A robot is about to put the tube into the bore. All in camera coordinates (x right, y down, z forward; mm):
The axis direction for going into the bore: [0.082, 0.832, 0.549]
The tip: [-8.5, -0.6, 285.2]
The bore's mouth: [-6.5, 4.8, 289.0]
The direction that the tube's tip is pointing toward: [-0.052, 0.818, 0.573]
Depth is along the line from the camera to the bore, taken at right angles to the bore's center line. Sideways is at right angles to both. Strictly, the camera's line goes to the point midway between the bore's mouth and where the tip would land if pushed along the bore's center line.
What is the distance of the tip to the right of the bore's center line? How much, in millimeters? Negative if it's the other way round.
-1
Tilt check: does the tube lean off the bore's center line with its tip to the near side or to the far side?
far side
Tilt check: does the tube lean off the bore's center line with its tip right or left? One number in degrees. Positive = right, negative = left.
-8
